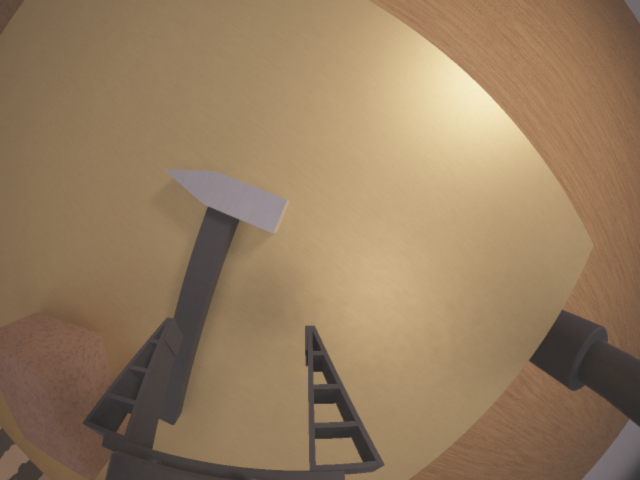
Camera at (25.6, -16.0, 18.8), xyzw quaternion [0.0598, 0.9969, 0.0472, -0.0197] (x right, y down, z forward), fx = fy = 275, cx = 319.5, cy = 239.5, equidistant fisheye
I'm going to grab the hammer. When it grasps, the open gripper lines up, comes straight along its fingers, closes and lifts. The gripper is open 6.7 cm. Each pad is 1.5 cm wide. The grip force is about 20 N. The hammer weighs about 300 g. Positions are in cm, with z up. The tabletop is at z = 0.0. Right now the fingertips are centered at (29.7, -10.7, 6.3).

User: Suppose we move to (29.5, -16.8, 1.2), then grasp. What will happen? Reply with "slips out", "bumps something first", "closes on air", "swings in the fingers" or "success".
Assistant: success

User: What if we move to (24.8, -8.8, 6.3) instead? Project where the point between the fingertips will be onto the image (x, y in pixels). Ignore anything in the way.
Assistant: (340, 355)

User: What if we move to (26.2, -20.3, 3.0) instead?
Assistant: (289, 142)

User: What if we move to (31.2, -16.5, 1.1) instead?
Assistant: (223, 218)

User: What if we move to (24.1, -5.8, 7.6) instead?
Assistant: (362, 412)

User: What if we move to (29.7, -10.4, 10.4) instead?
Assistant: (216, 381)

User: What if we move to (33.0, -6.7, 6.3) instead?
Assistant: (200, 394)

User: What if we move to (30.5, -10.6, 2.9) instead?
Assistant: (239, 311)

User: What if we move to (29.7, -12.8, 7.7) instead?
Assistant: (221, 299)
